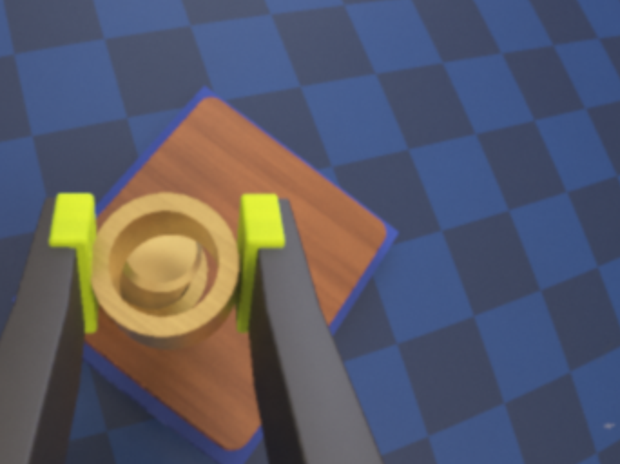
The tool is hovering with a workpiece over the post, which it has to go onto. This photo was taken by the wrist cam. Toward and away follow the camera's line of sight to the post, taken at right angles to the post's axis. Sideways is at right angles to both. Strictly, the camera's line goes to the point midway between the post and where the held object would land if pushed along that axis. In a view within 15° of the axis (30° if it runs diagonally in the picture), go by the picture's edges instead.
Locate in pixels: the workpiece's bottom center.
x=169, y=283
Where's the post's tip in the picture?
x=160, y=247
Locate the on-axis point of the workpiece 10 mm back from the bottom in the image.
x=165, y=269
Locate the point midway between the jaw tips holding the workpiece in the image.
x=166, y=242
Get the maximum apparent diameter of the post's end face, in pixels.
73 px
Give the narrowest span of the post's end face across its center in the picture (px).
69 px
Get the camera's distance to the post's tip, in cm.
17.0 cm
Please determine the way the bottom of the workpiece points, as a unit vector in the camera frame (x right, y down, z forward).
[0.07, 0.41, 0.91]
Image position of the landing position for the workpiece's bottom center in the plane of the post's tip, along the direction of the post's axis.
x=162, y=296
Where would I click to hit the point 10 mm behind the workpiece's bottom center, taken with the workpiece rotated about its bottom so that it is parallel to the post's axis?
x=177, y=269
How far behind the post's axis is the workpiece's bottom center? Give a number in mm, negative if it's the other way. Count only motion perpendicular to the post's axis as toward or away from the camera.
-10.2
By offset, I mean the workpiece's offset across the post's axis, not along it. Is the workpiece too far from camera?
No
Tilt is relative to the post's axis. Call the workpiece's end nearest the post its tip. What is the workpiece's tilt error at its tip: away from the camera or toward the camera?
The tip is off by 6° away from the camera.
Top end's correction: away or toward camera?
away
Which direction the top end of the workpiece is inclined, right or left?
It is inclined to the left.
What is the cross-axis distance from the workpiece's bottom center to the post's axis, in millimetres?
11.6 mm
